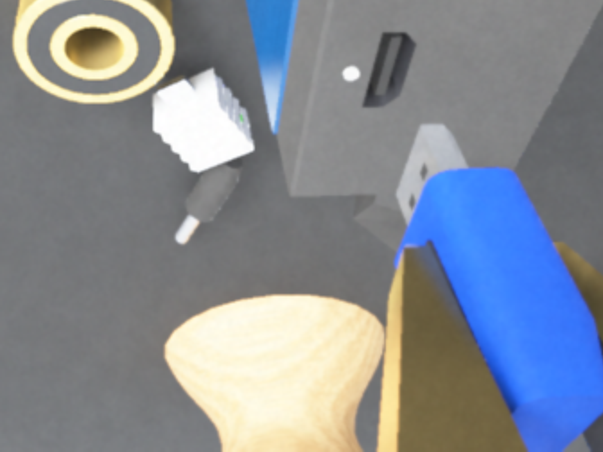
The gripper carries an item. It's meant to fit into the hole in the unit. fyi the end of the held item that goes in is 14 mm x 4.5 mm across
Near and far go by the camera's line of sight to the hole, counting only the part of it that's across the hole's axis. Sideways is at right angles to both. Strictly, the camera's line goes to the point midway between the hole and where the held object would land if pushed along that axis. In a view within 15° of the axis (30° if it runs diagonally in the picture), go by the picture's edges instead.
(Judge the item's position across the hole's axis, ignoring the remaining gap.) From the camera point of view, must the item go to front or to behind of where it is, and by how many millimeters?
To front, 5.3 mm
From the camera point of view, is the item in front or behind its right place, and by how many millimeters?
Behind, 5.3 mm
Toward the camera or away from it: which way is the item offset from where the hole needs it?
Away
